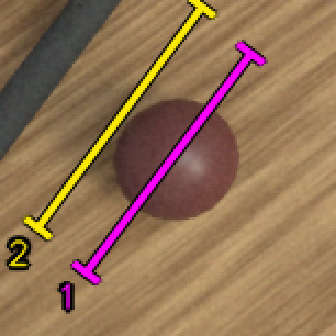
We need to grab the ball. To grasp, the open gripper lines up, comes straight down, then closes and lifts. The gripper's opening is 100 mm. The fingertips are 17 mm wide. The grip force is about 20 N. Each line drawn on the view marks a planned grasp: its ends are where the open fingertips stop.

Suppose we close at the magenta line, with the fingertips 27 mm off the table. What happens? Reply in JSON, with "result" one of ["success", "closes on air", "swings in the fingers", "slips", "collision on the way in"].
{"result": "success"}
